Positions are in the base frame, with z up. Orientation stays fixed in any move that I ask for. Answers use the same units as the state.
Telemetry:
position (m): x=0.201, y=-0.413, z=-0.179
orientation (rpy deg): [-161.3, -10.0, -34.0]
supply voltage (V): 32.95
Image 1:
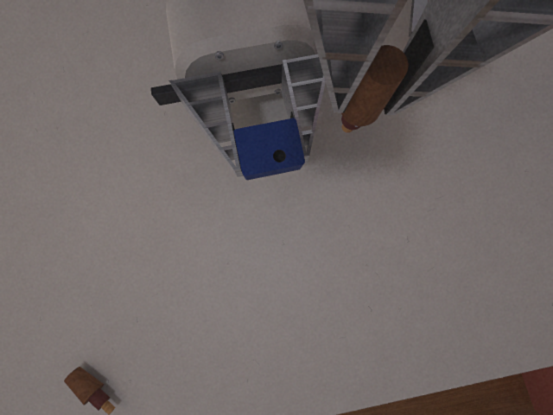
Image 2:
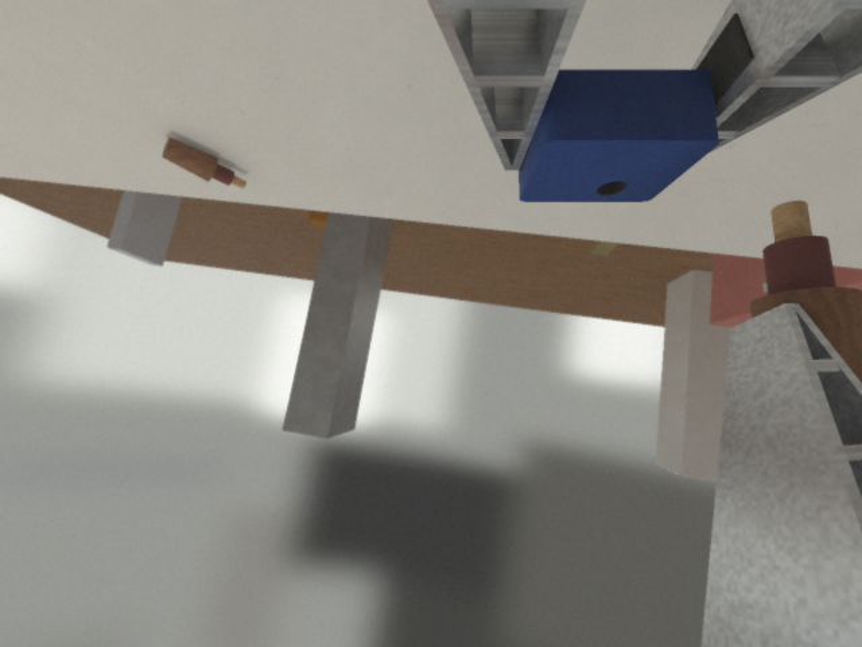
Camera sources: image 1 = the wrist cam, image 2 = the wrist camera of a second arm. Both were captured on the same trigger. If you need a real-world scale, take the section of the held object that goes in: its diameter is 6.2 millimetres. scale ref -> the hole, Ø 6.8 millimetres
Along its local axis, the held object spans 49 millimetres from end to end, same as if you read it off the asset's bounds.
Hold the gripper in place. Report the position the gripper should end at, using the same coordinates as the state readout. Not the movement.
x=0.201, y=-0.413, z=-0.179
